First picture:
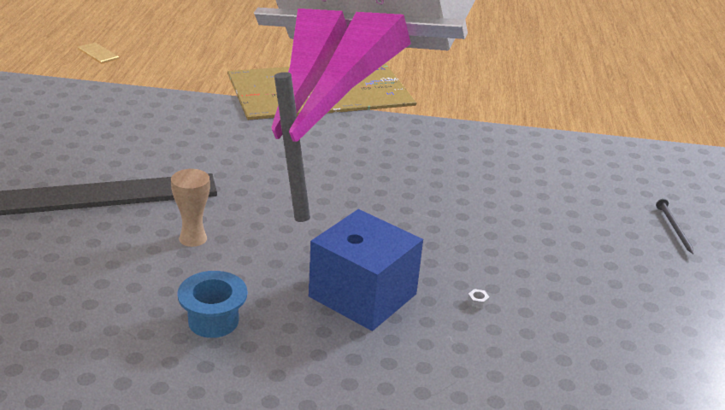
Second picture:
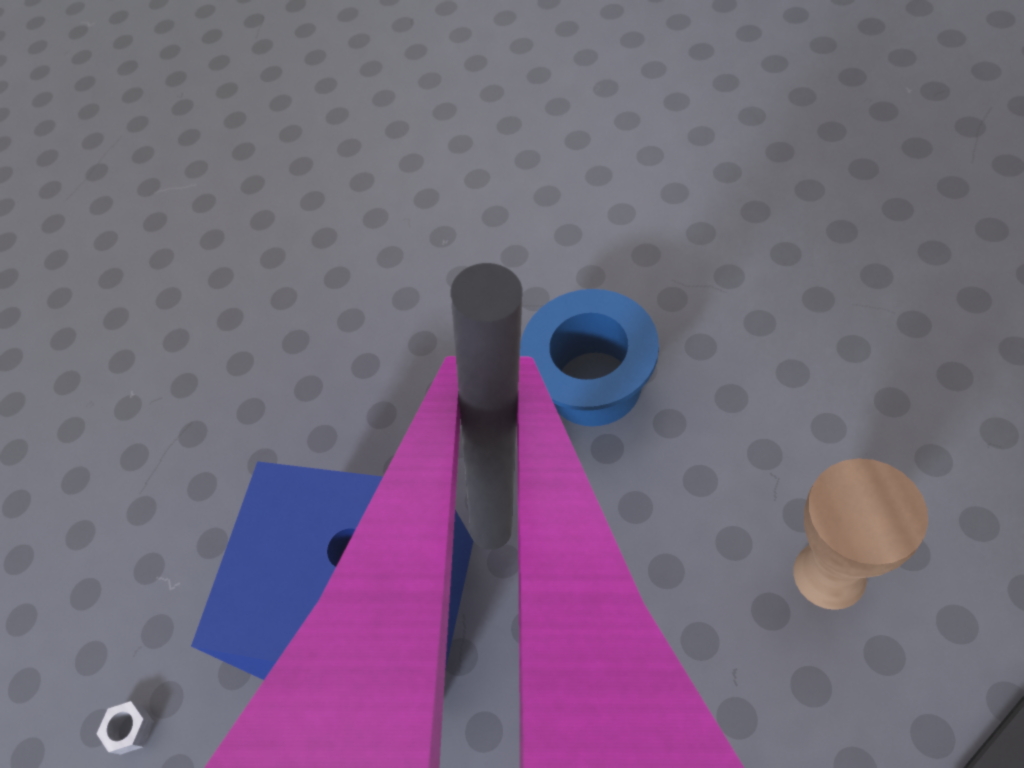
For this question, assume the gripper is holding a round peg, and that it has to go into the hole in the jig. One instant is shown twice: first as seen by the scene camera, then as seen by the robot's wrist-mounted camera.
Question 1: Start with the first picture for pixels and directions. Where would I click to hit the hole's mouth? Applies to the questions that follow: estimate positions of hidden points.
(355,239)

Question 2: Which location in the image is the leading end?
(302,218)

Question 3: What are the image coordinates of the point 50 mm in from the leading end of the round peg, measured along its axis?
(290,130)

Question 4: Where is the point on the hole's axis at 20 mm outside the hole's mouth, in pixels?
(357,206)

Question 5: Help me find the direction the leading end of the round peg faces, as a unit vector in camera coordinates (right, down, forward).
[0.09, 0.87, 0.48]

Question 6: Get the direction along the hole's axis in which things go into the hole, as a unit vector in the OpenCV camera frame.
[-0.06, 0.84, 0.54]

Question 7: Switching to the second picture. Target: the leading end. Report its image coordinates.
(491,529)

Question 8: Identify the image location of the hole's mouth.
(347,548)

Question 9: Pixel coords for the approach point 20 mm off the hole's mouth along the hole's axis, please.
(312,513)

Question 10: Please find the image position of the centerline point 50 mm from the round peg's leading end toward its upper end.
(488,409)

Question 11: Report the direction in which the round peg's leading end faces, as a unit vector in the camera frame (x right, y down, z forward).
[-0.02, 0.50, 0.87]

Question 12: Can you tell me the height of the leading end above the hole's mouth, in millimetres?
3.1 mm

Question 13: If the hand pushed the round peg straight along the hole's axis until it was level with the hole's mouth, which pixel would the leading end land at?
(493,534)

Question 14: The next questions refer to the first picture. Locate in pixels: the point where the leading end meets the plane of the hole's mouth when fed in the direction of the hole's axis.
(302,223)

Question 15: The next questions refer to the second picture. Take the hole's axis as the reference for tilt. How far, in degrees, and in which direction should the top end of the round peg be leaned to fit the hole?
9.7° to the left

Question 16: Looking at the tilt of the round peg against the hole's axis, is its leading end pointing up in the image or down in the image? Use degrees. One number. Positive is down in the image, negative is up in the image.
0.0

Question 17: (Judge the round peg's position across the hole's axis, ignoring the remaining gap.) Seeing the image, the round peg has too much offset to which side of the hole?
The right

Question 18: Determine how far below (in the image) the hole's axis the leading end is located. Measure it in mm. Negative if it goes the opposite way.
-1.3

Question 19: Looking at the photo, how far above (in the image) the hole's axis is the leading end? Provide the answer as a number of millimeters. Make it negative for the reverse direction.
1.3

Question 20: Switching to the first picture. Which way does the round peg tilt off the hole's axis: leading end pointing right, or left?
right

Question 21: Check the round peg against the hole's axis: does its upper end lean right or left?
left

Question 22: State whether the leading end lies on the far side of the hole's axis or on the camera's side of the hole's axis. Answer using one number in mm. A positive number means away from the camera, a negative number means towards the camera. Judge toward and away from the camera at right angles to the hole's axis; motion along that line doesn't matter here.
12.2
